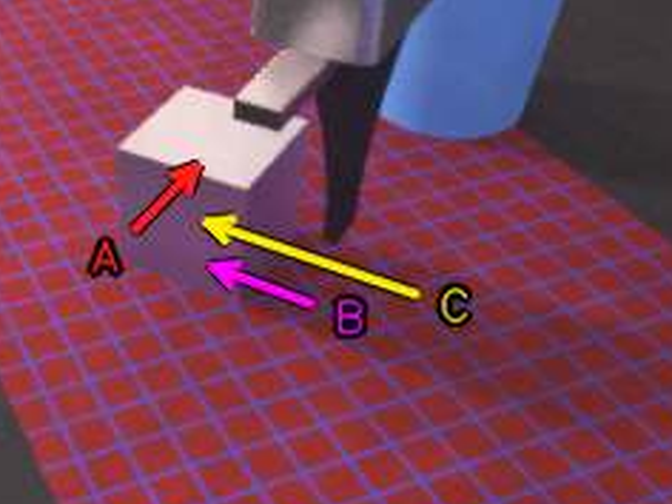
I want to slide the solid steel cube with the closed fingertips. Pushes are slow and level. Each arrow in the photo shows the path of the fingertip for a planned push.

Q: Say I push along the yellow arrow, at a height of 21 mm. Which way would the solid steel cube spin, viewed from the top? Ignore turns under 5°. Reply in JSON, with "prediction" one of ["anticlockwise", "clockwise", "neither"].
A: {"prediction": "clockwise"}
